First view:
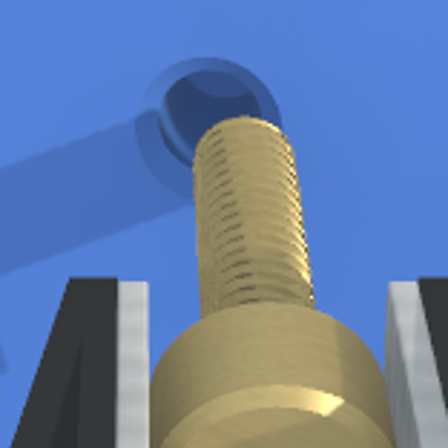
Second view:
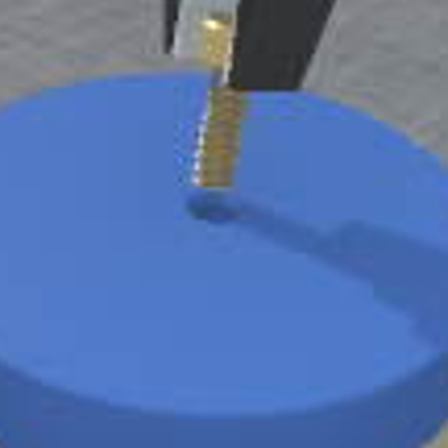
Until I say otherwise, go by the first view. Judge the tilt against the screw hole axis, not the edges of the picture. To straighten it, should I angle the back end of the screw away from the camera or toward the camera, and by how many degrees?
Toward the camera, 11 degrees

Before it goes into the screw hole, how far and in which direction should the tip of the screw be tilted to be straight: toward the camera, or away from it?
11° away from the camera

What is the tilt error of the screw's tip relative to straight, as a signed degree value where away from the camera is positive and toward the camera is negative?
-11°

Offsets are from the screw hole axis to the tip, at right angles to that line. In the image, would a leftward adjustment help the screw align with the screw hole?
Yes

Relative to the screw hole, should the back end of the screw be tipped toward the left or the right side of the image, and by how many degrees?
Toward the left side, 9 degrees
